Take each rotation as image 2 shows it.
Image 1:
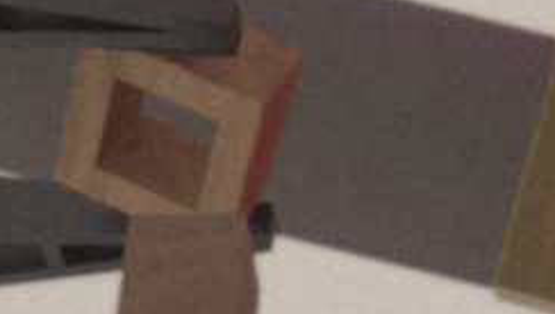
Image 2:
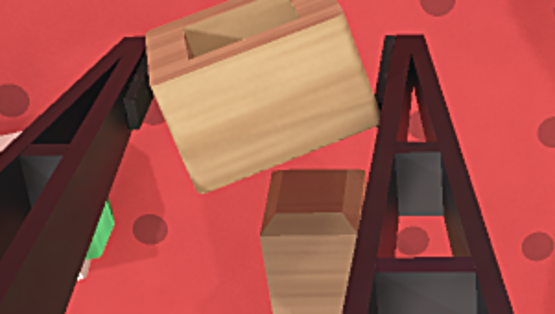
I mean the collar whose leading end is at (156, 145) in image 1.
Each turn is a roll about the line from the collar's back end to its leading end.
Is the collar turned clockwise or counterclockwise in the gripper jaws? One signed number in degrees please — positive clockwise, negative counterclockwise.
-16
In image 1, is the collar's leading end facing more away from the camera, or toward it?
toward
